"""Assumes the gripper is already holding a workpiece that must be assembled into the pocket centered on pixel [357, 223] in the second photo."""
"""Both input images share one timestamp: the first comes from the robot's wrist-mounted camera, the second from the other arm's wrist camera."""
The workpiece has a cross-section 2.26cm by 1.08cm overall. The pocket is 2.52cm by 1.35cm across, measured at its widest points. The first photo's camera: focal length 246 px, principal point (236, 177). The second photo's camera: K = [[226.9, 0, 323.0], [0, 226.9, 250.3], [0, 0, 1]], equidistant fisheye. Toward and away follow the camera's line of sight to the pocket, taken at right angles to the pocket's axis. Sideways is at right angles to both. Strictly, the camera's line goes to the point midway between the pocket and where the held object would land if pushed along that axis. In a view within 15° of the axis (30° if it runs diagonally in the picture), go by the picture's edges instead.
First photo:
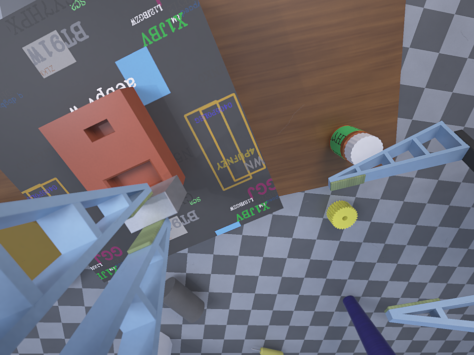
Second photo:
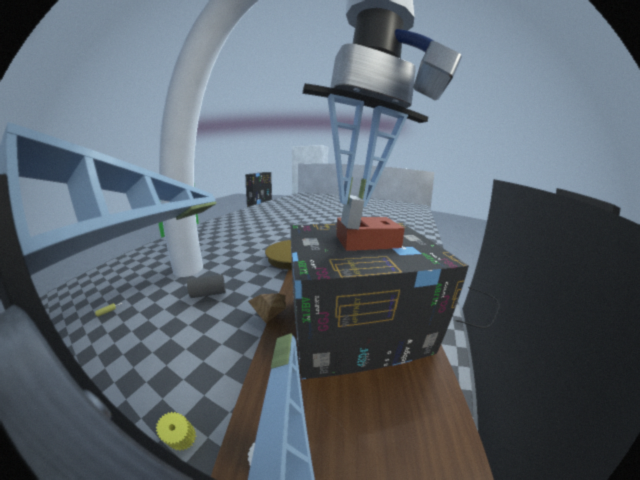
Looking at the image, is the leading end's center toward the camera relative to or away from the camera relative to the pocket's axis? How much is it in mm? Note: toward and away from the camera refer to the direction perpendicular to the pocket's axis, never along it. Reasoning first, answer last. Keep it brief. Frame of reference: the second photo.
The second photo: leading end at (349, 225), pocket at (357, 223)
The first photo: leading end at (163, 192), pocket at (134, 182)
Let g be the gap along the axis, d the offset away from the second photo's camera, and s the offset to the right in the second photo
s ≈ -7.4 mm
In the second photo it looks -2.6 mm out along the axis: 0.97 g + 0.26 d = -2.6
In the first photo it looks 14.5 mm across the axis (right is positive): -0.7 d - 0.71 s = 14.5
Solving: g = 0.9 mm, d = -13.2 mm
Answer: Toward, 13.2 mm
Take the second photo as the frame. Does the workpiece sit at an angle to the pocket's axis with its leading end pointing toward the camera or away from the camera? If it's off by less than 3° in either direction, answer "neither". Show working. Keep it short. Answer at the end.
If it were straight, the workpiece would be seen about 74° from end-on
It's seen about 76° from end-on
Its back end leans 76 - 74 = 2° away from the camera, so its leading end points toward the camera
Answer: neither
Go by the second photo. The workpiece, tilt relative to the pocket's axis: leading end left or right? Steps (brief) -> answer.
Leading end at (349, 225)
20 mm back along its center line: (353, 203)
If it were straight, that would be at (350, 203)
The difference has a component of 2.8 px right
At about 1.14 px/mm, that's 2.8 / 1.14 = 2.5 mm
Its back end leans asin(2.5 / 20) = 7° that way, so its leading end points left
Answer: Left
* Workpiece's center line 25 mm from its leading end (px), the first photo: (148, 212)
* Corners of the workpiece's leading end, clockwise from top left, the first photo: (138, 192), (177, 174), (187, 192), (149, 209)
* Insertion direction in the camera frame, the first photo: [-0.09, -0.39, 0.92]
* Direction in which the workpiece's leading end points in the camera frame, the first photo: [-0.04, -0.28, 0.96]
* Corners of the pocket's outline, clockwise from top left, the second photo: (347, 219), (360, 219), (368, 226), (354, 226)
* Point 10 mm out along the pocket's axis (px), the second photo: (358, 212)
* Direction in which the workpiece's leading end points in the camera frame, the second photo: [-0.14, 0.92, 0.36]
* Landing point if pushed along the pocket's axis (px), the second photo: (349, 226)
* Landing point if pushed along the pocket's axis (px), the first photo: (163, 191)
